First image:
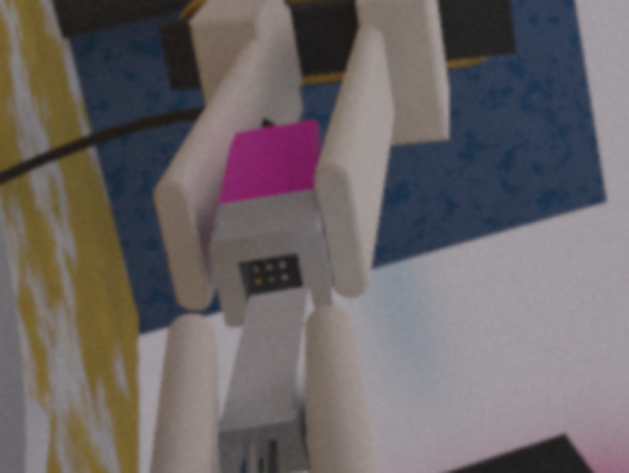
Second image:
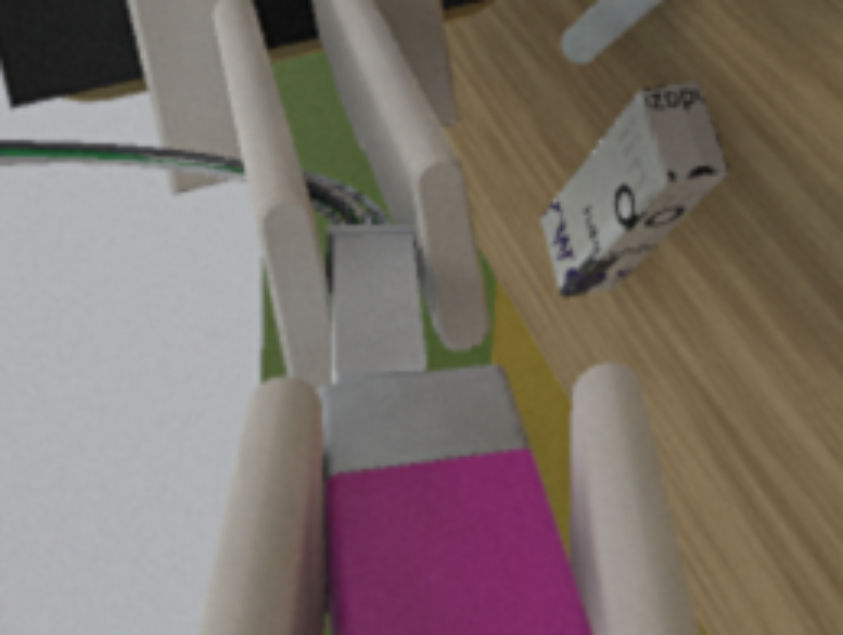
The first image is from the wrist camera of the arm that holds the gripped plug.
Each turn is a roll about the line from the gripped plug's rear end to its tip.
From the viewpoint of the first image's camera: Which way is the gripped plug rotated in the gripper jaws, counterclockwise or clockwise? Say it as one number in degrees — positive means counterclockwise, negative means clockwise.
12
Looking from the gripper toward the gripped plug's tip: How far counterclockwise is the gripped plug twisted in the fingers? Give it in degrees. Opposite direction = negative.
12
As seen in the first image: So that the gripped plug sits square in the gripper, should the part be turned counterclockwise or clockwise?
clockwise
